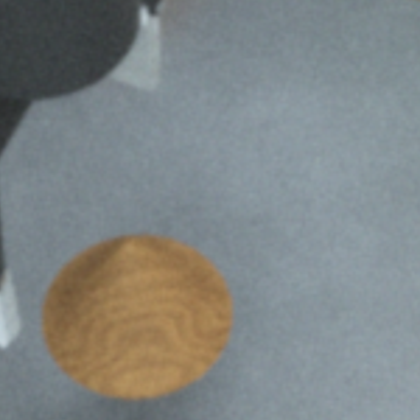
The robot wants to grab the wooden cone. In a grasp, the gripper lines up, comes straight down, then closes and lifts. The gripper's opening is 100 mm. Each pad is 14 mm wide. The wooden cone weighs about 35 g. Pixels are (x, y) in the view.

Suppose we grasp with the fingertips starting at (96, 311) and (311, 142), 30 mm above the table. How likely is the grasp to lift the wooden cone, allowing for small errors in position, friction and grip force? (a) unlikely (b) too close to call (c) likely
b
